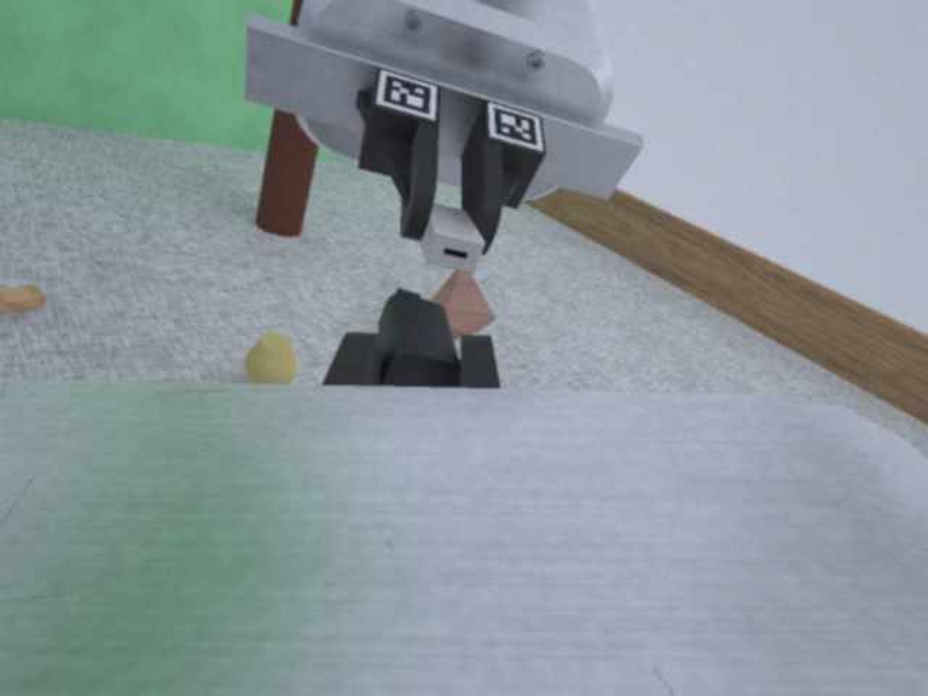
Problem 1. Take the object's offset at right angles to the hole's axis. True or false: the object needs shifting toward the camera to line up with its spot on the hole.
True
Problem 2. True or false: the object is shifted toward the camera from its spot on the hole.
False
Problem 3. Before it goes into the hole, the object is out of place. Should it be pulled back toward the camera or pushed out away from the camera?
Pulled back
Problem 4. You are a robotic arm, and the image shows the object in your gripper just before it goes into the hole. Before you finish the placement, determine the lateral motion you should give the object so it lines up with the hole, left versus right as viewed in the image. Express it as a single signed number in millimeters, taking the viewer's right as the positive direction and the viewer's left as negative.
+12 mm
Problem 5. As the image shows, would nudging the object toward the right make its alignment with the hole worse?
No
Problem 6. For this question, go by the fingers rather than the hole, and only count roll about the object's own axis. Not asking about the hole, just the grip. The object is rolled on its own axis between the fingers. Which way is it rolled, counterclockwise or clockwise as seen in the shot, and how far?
Clockwise, 20°
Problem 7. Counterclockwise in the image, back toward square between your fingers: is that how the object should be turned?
Yes
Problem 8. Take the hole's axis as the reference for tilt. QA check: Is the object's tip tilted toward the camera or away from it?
The tip is tilted 3° toward the camera.
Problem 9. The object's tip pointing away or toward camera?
toward
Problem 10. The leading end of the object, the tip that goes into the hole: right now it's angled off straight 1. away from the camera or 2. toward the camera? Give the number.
2
